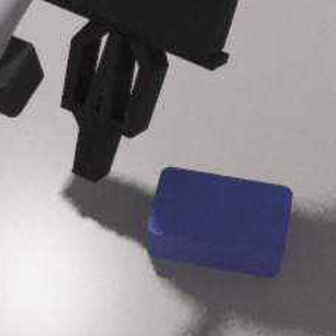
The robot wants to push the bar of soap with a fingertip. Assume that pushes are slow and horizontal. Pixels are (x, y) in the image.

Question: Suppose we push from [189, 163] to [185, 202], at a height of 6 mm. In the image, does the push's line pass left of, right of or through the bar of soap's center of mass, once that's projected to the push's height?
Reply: Left of it

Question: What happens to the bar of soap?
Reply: It slides, and turns counterclockwise by about 20° (seen from above).
